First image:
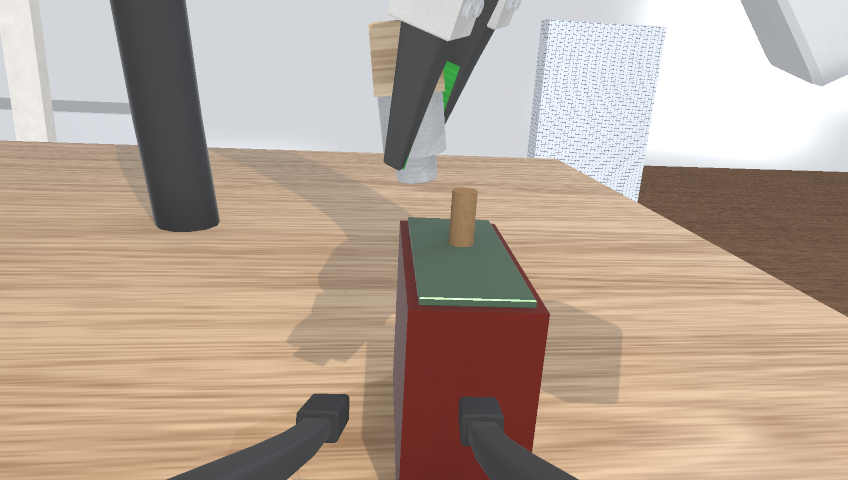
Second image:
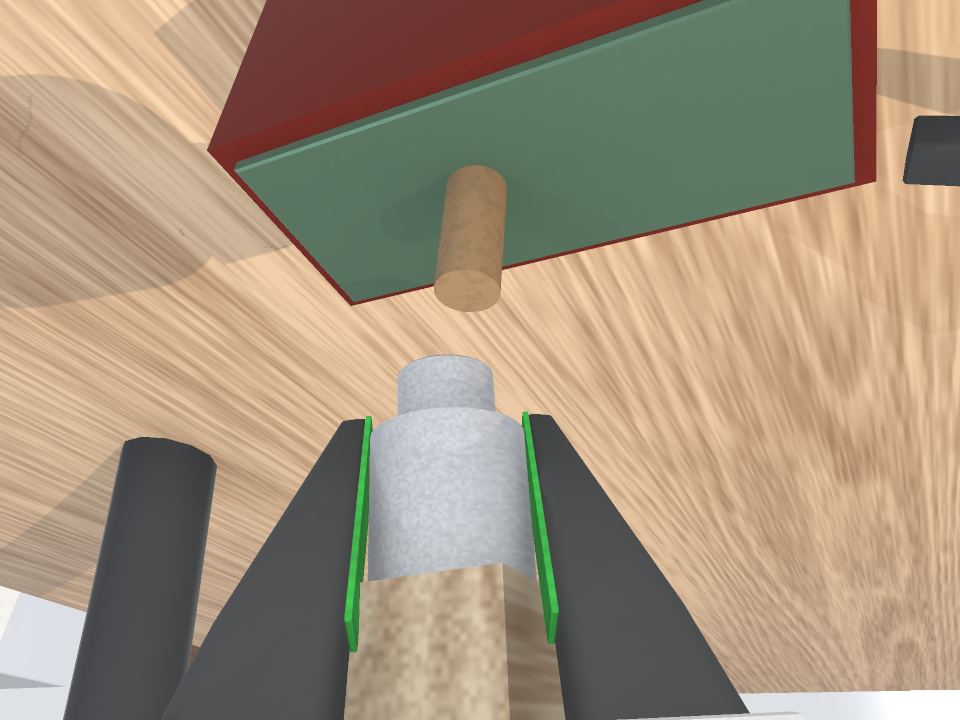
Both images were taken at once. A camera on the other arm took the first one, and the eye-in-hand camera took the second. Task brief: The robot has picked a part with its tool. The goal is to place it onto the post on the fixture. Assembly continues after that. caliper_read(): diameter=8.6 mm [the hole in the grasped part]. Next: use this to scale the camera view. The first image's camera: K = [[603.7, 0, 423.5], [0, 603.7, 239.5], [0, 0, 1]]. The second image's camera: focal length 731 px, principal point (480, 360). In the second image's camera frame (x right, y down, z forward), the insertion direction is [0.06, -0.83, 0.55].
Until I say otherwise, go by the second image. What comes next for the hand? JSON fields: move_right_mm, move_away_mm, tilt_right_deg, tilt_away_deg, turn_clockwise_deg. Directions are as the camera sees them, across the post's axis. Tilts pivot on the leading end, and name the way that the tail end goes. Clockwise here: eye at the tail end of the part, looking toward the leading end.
{"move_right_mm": 1.8, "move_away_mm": -18.2, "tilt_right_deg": -7, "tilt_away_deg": -5, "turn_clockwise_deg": 0}
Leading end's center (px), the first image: (417, 178)
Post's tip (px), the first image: (465, 190)
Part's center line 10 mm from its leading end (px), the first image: (414, 149)
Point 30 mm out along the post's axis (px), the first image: (472, 96)
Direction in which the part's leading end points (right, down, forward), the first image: [0.08, 0.92, 0.37]
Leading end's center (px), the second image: (445, 375)
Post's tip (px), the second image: (467, 291)
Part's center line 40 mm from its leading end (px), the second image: (456, 678)
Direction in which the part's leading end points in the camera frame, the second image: [-0.05, -0.89, 0.46]
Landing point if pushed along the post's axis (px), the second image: (446, 368)
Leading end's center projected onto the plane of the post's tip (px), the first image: (417, 181)
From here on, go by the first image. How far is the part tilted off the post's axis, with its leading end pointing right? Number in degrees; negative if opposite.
7.7
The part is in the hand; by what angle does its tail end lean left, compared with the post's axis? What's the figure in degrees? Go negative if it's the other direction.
7.7
